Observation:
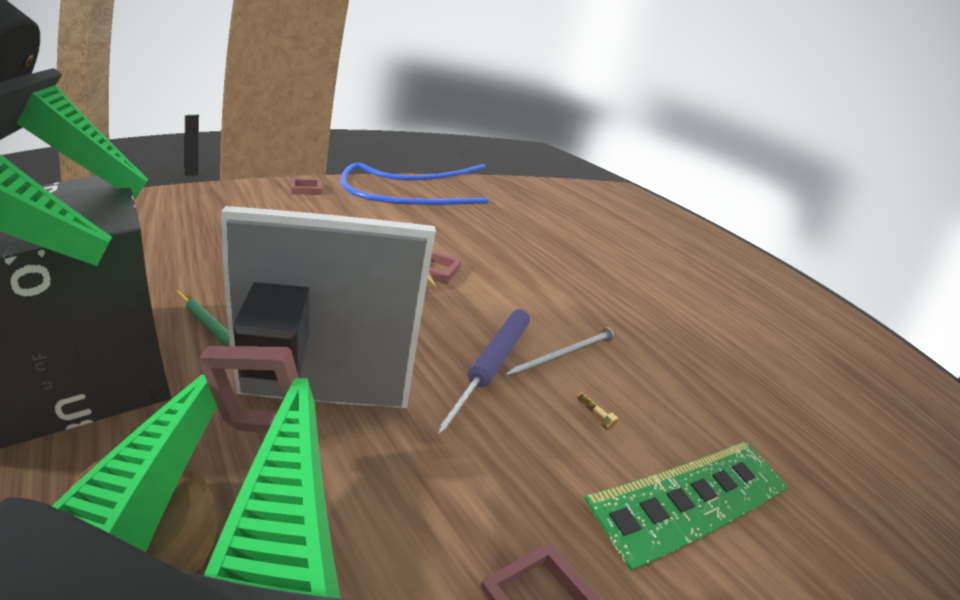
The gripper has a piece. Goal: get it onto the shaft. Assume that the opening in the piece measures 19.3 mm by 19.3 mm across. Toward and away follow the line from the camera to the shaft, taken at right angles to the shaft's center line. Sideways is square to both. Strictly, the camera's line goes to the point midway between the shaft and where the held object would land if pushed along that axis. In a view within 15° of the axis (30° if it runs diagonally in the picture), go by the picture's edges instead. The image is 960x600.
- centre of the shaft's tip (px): (265, 358)
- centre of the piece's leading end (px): (259, 384)
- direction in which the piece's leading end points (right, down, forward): [-0.01, -0.49, 0.87]
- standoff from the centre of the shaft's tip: 5.1 mm
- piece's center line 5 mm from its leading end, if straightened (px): (255, 396)
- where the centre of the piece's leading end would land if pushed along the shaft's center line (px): (263, 373)
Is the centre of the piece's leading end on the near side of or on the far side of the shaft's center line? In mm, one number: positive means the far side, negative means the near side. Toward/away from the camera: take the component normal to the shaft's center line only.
5.3
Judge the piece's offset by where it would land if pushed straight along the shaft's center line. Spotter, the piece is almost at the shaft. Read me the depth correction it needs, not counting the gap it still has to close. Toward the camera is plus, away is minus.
+5.3 mm
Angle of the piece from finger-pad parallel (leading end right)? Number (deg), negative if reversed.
0.0
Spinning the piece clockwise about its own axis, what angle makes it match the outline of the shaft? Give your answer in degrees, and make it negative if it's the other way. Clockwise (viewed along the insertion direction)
12.5
